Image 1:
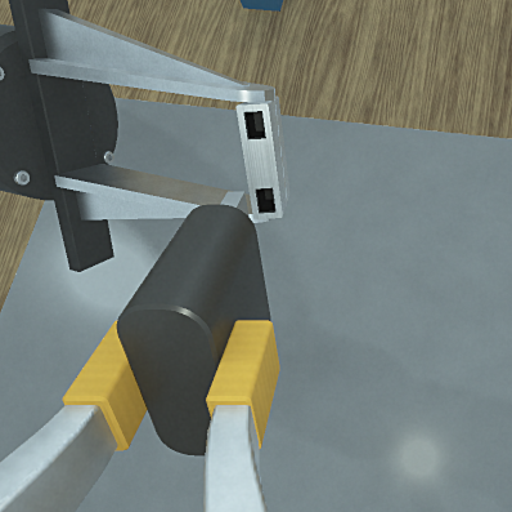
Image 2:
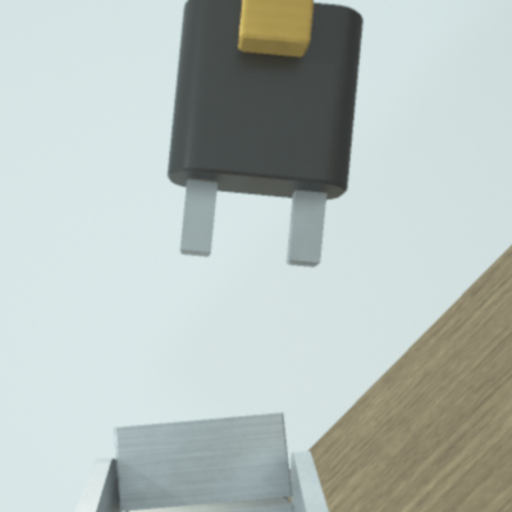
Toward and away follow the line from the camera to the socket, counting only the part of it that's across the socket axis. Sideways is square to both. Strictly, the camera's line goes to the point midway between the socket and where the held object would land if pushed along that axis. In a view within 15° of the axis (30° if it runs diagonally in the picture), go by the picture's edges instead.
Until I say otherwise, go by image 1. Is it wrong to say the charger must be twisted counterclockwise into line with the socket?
No
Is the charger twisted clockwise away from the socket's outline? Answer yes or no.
Yes
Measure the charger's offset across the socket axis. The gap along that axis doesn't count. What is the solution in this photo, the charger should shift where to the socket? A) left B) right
A
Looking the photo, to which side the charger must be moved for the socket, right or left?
Left
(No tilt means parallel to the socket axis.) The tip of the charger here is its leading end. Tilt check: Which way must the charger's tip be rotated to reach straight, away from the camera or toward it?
The tip must be rotated 12° away from the camera.
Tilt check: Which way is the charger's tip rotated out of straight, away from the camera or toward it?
The tip is rotated 12° toward the camera.
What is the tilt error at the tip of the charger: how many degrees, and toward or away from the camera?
12° toward the camera
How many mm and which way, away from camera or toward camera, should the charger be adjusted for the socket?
11.7 mm toward the camera.
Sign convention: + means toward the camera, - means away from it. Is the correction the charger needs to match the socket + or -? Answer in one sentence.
The correction is +.
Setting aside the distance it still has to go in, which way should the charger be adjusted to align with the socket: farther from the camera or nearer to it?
Nearer
